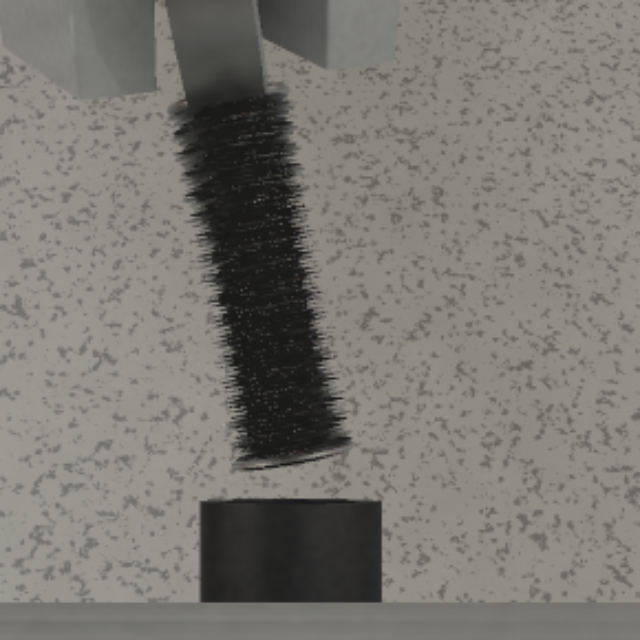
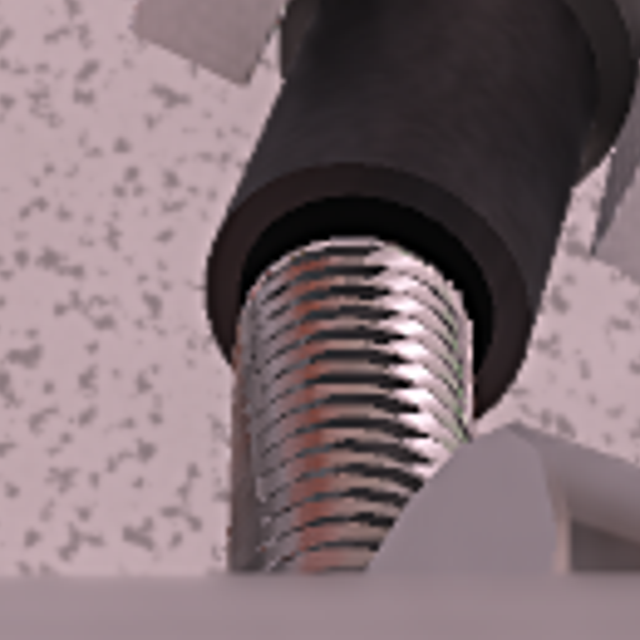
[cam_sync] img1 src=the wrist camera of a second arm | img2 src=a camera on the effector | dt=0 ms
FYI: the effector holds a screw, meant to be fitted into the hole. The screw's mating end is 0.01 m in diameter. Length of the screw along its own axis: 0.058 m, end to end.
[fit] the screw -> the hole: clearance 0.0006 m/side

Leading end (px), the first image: [294, 459]
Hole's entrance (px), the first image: [290, 501]
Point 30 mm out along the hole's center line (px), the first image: [290, 119]
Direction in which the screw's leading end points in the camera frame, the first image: [0.18, 0.98, 0.08]
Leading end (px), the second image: [352, 331]
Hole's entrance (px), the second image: [365, 307]
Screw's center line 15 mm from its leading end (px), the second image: [354, 541]
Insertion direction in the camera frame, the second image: [0.20, -0.50, 0.84]
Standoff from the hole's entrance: 3.3 mm
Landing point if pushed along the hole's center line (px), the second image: [367, 291]
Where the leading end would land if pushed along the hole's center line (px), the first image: [294, 501]

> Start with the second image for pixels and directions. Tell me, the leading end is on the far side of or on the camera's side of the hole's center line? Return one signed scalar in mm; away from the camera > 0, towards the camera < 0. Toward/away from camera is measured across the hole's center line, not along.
-0.8

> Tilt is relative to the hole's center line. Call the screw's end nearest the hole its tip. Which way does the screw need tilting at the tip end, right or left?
Right

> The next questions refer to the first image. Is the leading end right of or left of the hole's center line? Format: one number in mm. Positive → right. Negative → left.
+0.3

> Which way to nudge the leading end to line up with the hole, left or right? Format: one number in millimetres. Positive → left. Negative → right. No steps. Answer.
+0.3
